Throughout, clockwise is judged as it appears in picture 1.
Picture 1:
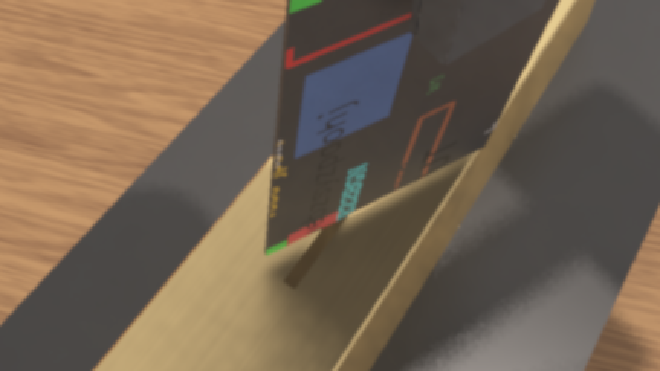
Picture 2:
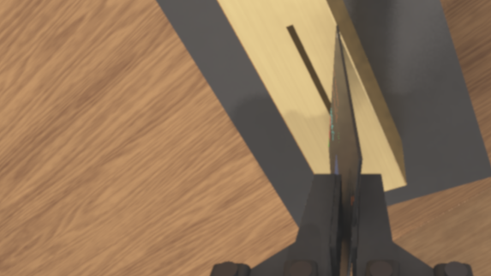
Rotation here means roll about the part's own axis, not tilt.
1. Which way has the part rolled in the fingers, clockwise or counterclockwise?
clockwise

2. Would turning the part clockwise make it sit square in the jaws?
no
